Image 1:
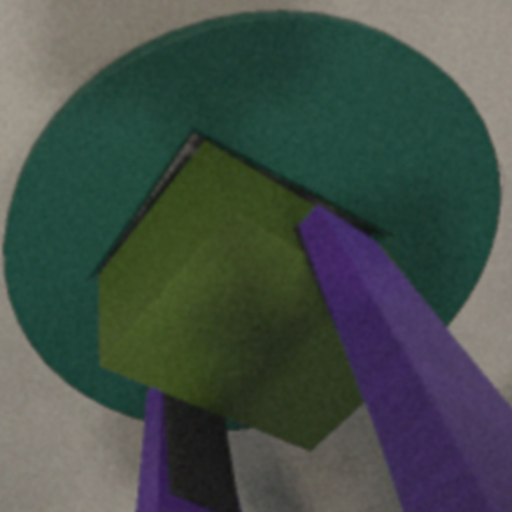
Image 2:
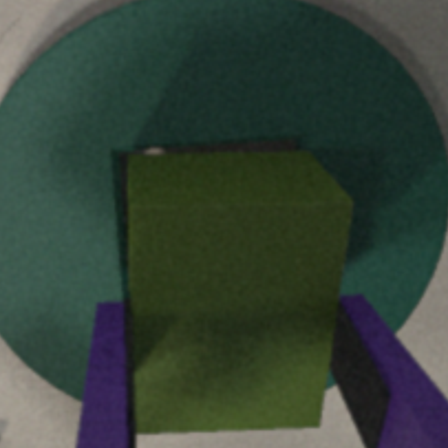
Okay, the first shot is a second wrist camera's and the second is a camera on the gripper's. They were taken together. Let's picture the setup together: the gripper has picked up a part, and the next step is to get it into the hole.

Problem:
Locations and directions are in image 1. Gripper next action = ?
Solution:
Twist the part 3° counterclockwise, as seen from its tail end. Then slide it straight in.
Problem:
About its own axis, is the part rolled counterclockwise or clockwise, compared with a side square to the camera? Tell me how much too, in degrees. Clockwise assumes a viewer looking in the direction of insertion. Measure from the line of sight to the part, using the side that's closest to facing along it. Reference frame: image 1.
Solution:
Counterclockwise, 36°
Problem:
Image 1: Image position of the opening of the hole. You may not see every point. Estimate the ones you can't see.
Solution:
(244, 259)
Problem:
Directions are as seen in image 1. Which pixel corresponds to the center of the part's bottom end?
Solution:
(245, 262)
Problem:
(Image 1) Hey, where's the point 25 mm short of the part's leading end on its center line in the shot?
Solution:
(270, 332)
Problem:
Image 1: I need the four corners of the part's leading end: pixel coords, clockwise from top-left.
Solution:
(204, 140), (386, 249), (277, 359), (98, 275)
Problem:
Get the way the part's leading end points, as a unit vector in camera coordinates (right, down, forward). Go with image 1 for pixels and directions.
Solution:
[-0.11, -0.46, 0.88]
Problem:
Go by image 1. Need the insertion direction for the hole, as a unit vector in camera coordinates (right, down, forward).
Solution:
[-0.11, -0.46, 0.88]
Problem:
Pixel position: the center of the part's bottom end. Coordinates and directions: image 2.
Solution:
(213, 258)
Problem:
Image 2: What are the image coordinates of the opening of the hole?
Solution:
(212, 255)
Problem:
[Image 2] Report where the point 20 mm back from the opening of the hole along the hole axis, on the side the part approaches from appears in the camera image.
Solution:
(226, 298)
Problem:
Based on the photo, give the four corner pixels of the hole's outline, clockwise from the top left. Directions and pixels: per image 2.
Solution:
(118, 154), (303, 141), (293, 341), (134, 353)
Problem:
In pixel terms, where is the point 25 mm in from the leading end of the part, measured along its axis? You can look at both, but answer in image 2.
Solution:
(230, 315)
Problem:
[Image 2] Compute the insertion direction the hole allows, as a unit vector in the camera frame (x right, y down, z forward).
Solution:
[-0.05, -0.37, 0.93]
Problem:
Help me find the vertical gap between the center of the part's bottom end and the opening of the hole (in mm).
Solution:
1.3 mm
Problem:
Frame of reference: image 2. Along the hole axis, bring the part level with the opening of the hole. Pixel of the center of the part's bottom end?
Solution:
(212, 255)
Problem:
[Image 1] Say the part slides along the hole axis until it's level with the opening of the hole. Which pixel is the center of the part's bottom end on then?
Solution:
(244, 259)
